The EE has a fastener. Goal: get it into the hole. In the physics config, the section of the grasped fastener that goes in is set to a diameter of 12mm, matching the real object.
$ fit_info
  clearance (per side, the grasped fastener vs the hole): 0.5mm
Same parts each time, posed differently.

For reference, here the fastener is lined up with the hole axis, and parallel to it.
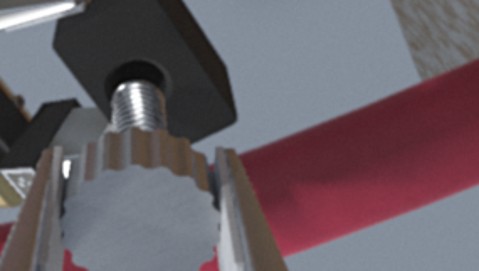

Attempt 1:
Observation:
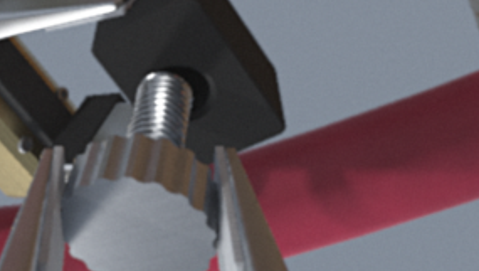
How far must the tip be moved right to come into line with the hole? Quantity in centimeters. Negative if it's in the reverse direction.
0.33
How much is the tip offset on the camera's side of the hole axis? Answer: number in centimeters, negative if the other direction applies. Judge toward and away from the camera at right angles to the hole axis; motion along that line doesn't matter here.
0.09
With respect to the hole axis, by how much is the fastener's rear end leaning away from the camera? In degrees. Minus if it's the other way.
4

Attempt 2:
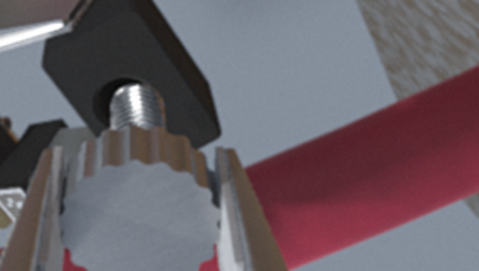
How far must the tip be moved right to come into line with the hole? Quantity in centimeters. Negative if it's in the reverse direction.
-0.28
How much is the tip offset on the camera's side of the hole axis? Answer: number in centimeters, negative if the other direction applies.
0.51

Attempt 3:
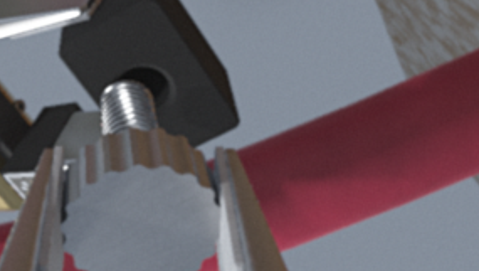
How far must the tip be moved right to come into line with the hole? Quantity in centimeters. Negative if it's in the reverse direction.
0.38
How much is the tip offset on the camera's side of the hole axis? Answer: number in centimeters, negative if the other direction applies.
0.36
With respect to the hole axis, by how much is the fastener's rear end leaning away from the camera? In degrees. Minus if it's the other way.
0

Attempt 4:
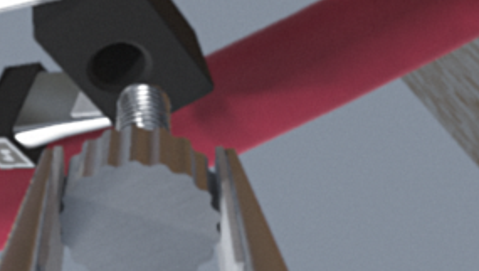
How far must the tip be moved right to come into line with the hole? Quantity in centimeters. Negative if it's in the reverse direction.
-0.38
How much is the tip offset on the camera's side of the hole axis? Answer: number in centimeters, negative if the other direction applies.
-0.24
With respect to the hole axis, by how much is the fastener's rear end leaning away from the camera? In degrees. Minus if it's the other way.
-11

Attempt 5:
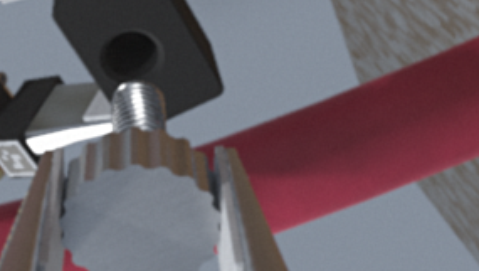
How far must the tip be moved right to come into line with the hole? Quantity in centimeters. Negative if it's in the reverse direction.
-0.05
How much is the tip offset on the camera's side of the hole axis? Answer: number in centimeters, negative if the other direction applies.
-0.20
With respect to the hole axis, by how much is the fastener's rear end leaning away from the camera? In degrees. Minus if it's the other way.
0

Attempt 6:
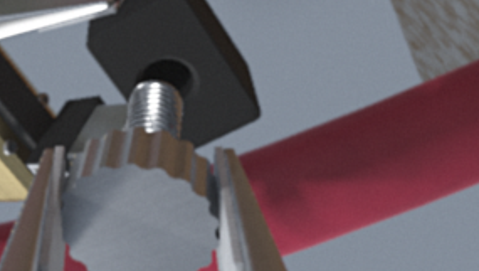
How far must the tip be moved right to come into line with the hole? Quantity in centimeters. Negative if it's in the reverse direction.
0.28
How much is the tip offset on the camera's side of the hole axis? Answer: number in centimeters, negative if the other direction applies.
0.50

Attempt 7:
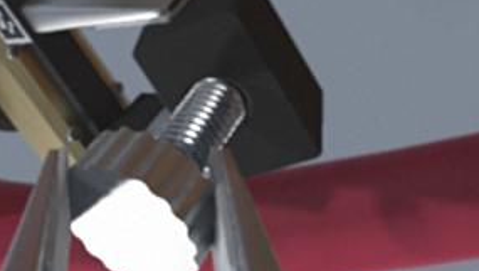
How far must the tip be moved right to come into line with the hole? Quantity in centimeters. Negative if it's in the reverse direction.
-0.02
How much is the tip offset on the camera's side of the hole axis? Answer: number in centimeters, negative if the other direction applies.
0.47
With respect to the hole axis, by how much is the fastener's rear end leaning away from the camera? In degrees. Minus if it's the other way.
7
